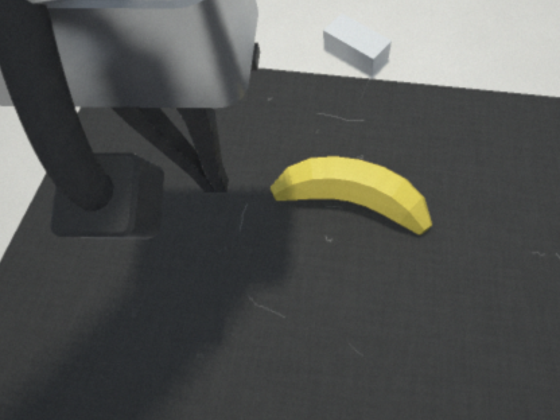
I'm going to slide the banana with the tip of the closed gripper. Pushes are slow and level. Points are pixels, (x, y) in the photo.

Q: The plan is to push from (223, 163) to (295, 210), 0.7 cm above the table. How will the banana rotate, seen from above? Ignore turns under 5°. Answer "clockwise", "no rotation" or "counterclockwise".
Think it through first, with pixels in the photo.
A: In the photo, it goes mostly right.
The center of mass is at (353, 186).
The push's line passes below the center of mass.
Pushing right, below the center of mass, turns it counterclockwise.
Answer: counterclockwise
